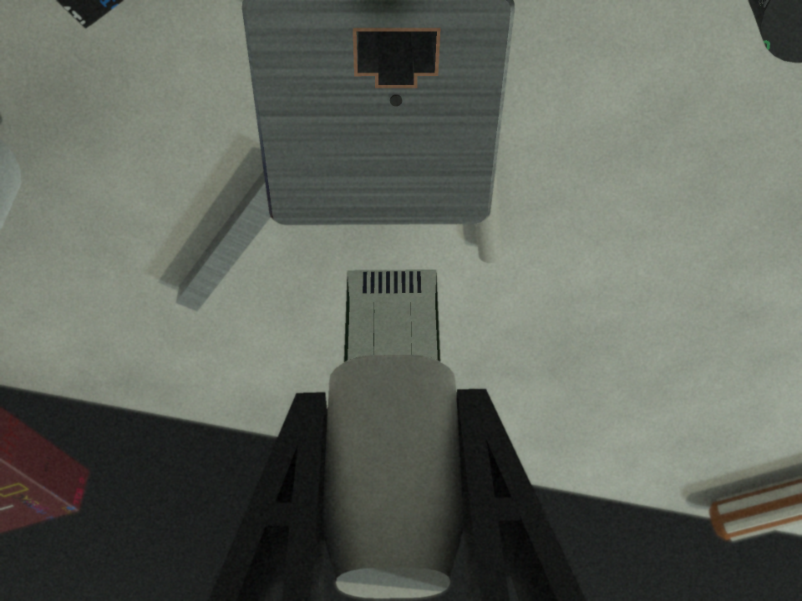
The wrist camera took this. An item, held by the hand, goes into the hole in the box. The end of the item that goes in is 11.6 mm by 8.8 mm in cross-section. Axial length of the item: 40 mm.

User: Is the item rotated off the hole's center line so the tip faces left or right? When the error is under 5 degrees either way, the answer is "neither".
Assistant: neither
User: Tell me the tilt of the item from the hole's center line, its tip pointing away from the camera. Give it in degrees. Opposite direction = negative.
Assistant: -5.7
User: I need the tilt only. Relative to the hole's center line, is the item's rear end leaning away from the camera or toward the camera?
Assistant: away
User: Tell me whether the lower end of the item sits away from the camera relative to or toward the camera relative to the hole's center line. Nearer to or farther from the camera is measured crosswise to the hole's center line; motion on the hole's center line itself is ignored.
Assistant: away
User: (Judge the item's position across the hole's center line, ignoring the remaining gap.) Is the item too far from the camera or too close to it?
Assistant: Too far from the camera, by 10.7 mm.
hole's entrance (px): [396, 52]
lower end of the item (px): [392, 284]
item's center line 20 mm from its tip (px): [392, 416]
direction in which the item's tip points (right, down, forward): [-0.01, -0.80, 0.60]
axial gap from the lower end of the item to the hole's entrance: 39.9 mm
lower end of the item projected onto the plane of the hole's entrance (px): [388, 110]
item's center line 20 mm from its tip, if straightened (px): [394, 407]
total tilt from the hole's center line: 5.7 degrees
